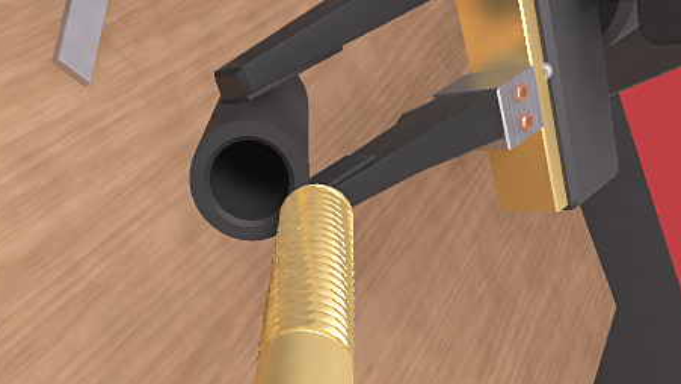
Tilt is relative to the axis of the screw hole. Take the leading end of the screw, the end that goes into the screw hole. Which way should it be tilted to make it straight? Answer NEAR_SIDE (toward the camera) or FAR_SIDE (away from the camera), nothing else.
FAR_SIDE
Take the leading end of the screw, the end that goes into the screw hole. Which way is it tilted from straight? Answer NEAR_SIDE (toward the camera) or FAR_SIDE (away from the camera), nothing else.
NEAR_SIDE
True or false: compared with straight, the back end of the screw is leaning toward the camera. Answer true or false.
false
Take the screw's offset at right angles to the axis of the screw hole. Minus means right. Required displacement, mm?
14.6 mm
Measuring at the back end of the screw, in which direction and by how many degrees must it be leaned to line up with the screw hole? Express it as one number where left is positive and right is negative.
-2°
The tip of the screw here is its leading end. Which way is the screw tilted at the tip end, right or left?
Right
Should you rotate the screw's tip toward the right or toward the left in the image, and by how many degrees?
Toward the left, 2°
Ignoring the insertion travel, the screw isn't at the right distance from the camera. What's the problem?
It's too far from the camera.
